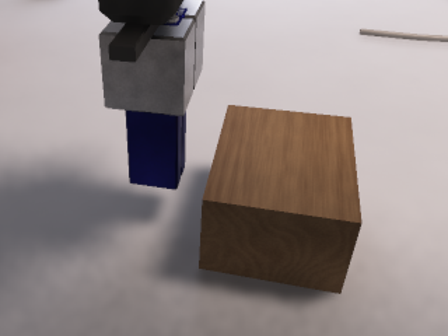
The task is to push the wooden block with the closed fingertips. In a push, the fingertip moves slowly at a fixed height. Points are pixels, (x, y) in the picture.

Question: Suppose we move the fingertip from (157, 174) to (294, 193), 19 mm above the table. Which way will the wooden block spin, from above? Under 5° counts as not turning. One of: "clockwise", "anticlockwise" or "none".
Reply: none
